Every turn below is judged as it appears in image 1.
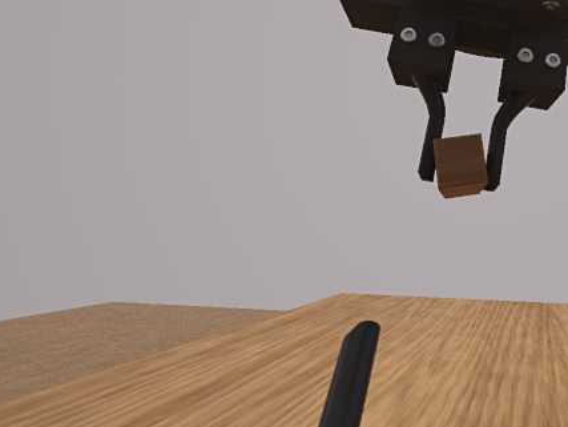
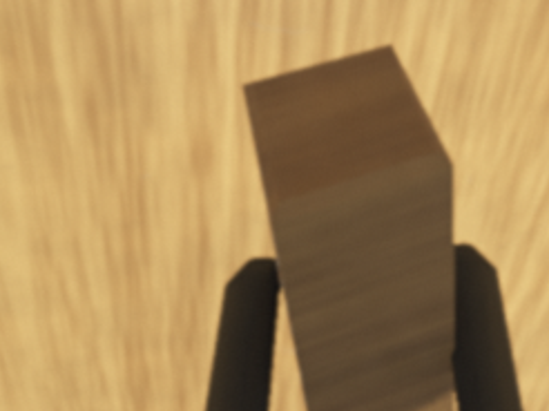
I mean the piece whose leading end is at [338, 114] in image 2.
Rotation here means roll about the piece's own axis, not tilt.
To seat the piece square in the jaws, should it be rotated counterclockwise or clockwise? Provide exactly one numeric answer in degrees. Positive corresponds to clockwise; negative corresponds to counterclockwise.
+17
